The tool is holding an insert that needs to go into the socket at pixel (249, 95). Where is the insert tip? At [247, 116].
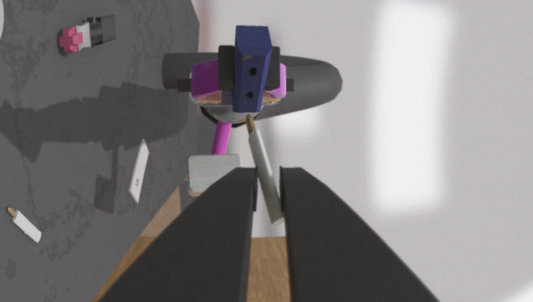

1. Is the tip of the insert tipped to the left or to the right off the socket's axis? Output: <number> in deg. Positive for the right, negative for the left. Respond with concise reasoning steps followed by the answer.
Tip at [247, 116]
30 mm back along its center line: [270, 194]
If it were straight, that would be at [255, 196]
The difference has a component of 14.9 px to the right
At about 3.32 px/mm, that's 14.9 / 3.32 = 4.5 mm
Its tail end leans asin(4.5 / 30) = 9° that way, so its tip points to the left
Answer: -9
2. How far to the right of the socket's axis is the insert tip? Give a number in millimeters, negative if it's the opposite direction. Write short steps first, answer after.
Tip at [247, 116], socket at [249, 95]
Gap along the axis ≈ 22.9 mm
Pushed straight in, it lands at [244, 71]
Its miss has a component of 3.4 px to the left
Scale that way ≈ 2.35 px/mm
Offset = 3.4 / 2.35 = 1.4 mm
Answer: -1.4
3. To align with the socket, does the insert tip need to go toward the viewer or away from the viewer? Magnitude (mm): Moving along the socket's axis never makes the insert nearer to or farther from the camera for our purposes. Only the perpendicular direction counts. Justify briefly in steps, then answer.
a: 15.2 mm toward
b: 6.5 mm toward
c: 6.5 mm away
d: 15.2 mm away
Tip at [247, 116], socket at [249, 95]
Gap along the axis ≈ 22.9 mm
Pushed straight in, it lands at [244, 71]
Its miss has a component of 24.5 px toward the viewer
Scale that way ≈ 1.61 px/mm
Offset = 24.5 / 1.61 = 15.2 mm
Answer: d
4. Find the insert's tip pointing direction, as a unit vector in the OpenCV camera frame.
[-0.26, -0.84, 0.48]
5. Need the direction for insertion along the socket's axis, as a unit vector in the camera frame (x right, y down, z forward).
[-0.11, -0.86, 0.50]
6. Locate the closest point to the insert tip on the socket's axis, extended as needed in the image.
[253, 138]
